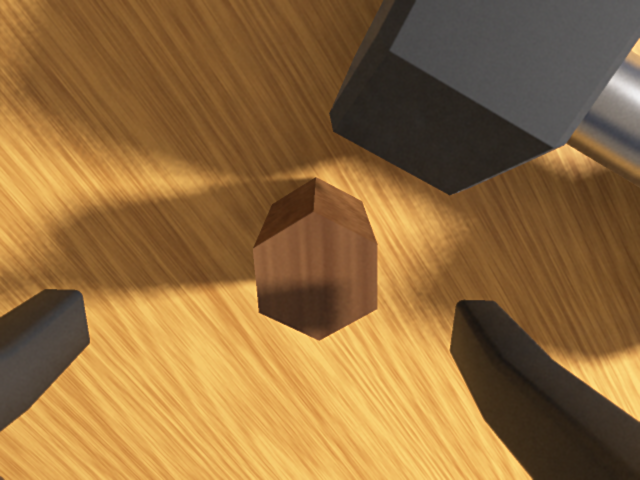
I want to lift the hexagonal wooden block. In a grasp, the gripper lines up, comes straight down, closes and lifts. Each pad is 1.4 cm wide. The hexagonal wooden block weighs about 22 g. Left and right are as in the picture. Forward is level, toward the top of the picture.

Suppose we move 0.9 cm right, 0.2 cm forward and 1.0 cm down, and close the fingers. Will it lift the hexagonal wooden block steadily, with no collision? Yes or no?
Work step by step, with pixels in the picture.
Open fingertips: (144, 290) and (480, 298)
Their height above the table: 5.2 cm
Way in: clear.
Between the pads: nothing. They close 0.8 cm short of it.
Answer: No

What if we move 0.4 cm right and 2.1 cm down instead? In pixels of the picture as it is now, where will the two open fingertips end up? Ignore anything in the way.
(141, 280) and (445, 287)

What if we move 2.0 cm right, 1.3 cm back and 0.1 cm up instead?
(181, 373) and (535, 382)
